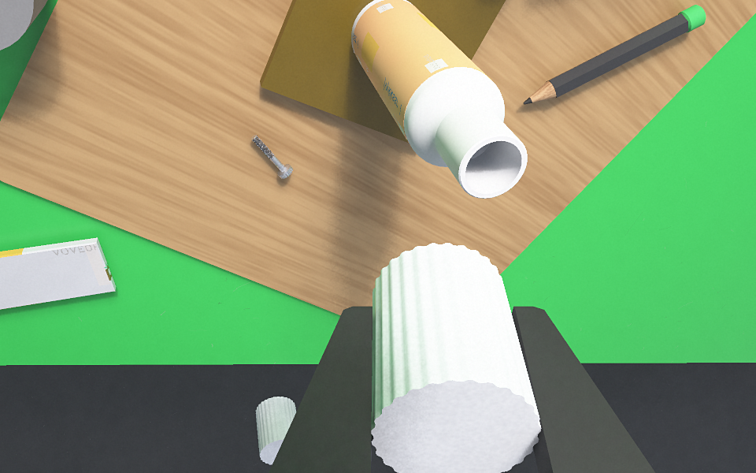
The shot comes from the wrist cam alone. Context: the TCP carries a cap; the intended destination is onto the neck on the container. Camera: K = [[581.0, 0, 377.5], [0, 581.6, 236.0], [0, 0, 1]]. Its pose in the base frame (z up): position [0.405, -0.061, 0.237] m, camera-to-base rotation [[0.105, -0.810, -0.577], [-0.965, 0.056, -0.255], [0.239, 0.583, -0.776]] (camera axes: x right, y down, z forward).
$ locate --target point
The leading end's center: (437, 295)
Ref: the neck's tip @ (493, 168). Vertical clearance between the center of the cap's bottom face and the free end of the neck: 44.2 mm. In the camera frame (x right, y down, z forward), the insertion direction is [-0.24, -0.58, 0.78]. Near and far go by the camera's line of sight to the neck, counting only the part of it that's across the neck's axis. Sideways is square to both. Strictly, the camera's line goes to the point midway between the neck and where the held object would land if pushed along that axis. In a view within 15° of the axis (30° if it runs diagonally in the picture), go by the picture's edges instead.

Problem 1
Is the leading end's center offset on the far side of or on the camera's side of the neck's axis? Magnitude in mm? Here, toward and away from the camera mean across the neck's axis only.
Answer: 16.8 mm to the camera's side
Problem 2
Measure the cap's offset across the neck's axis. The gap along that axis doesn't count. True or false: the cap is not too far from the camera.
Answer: True
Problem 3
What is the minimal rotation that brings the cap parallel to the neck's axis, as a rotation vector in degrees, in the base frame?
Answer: [14, 0, 0]
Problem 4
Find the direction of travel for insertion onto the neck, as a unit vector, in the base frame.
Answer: [0.00, 0.00, -1.00]
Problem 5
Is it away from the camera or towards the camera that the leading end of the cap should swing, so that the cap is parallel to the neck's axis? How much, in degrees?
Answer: 8° towards
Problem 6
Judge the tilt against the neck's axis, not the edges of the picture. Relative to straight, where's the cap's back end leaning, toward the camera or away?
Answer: It's leaning toward the camera.
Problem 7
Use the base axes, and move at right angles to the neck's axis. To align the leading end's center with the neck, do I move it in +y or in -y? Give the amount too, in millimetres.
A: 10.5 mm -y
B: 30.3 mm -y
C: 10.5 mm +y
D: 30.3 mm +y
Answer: B
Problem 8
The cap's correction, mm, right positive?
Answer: 25.2 mm
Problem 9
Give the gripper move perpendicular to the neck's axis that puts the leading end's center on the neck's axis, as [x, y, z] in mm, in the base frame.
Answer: [1.8, -30.3, 0.0]
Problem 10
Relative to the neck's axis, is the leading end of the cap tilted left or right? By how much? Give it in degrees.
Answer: 11° right
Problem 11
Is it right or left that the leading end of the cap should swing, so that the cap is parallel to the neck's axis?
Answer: left
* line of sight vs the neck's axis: 39°
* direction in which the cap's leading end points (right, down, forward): [0.00, -0.58, 0.81]
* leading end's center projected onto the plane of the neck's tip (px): (381, 177)
